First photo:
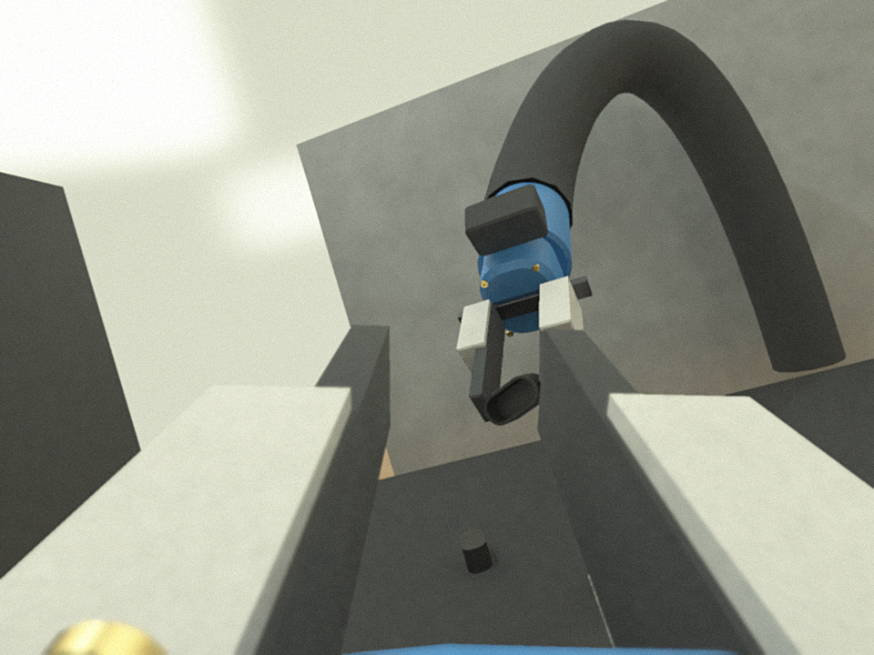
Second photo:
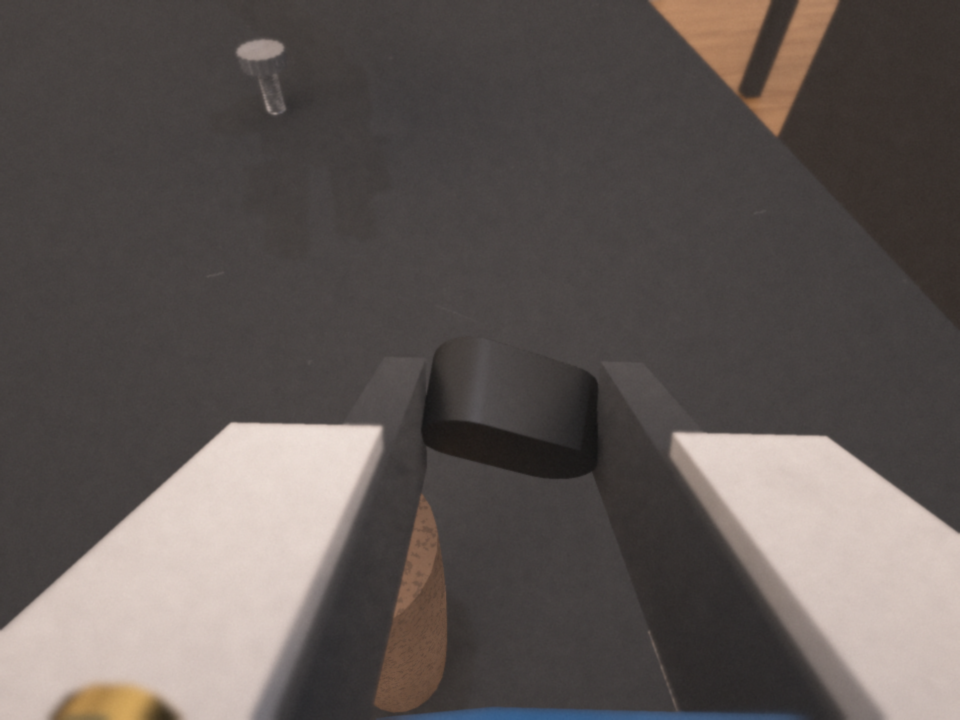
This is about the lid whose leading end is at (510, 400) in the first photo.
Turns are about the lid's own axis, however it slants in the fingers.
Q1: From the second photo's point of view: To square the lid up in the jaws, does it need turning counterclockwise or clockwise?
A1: Counterclockwise
